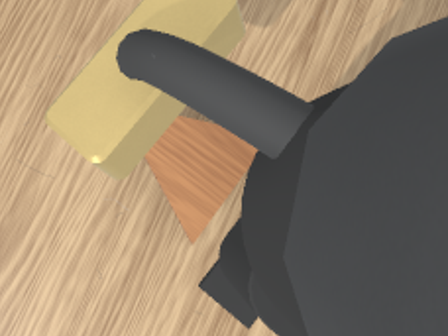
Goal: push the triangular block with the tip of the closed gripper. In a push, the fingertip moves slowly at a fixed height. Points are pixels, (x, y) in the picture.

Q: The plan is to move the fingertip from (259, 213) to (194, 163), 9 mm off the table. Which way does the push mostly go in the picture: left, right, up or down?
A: left

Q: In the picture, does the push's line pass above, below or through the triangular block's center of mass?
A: Through it

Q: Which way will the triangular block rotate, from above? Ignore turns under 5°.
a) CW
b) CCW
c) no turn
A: c
